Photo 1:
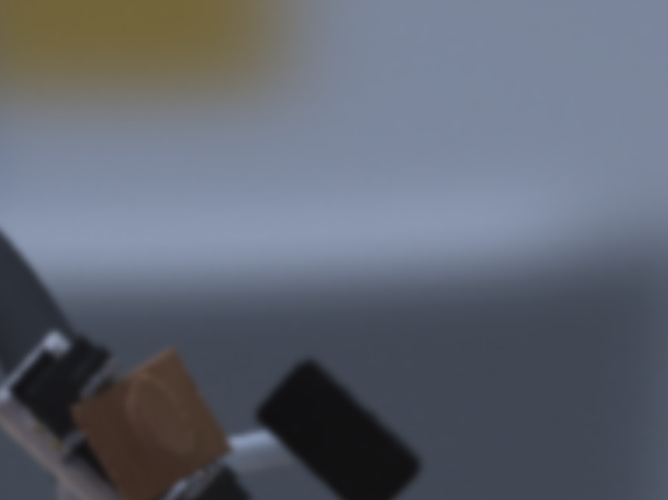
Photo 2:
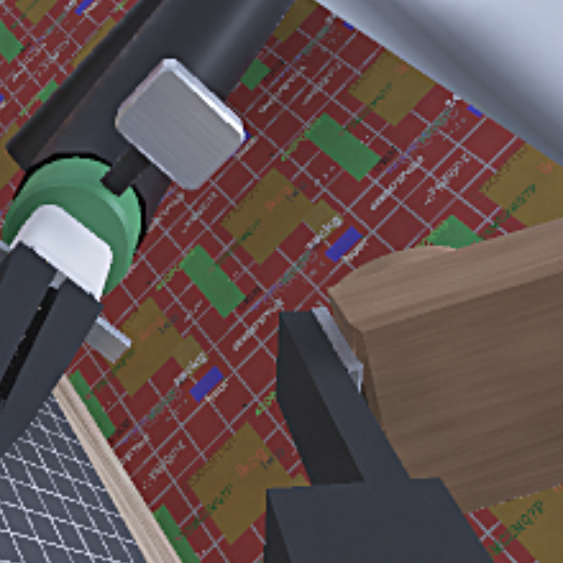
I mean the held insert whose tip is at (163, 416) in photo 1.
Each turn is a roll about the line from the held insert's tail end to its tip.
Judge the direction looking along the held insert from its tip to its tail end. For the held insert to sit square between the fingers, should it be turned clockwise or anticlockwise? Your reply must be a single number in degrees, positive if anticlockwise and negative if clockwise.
15.6
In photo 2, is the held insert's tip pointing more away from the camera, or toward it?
away
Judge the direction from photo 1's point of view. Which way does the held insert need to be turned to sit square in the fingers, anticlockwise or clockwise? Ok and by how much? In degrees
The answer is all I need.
anticlockwise, 15.6°
